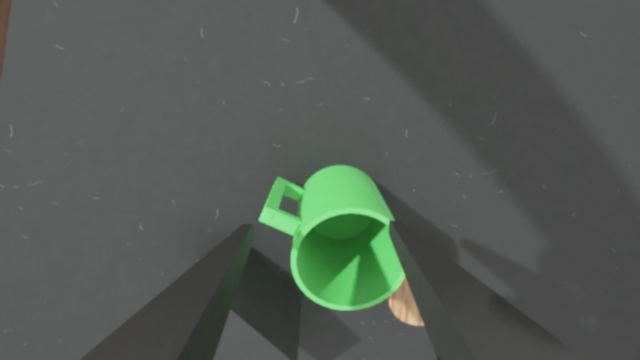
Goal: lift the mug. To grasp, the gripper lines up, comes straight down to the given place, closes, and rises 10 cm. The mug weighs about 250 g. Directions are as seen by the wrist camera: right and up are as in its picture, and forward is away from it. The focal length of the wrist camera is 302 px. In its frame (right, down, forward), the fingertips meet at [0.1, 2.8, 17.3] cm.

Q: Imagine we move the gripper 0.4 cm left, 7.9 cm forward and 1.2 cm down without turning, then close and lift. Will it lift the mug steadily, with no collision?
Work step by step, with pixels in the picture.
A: Open fingertips: [269, 228] and [362, 226]
Their height above the table: 5.6 cm
Way in: clear.
The fingers overlap it by 4.7 cm from their tips.
Width at the pads: 0.5 cm
Once gripped, the pads press on it head-on.
Weight: about 250 g
Center of mass: [336, 221], 3.3 cm horizontally from the middle of where it's gripped
The pads can hold that.
Answer: Yes

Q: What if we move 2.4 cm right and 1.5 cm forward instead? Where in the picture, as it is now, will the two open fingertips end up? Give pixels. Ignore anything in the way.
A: [297, 225] and [420, 222]

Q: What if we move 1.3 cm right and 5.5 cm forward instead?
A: [287, 217] and [389, 215]

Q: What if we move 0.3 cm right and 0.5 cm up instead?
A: [259, 220] and [394, 217]

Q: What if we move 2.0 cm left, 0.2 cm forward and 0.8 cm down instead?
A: [220, 242] and [353, 239]
